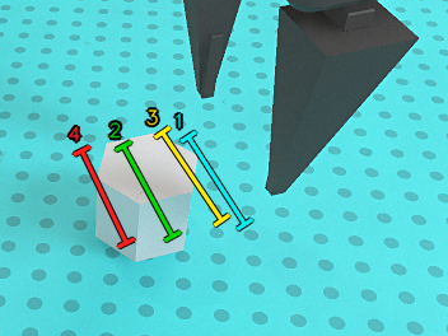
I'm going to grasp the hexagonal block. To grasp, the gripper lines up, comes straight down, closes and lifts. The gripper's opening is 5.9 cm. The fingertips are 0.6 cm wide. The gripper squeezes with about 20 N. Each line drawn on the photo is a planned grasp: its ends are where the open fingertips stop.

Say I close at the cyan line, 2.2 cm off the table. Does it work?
No.
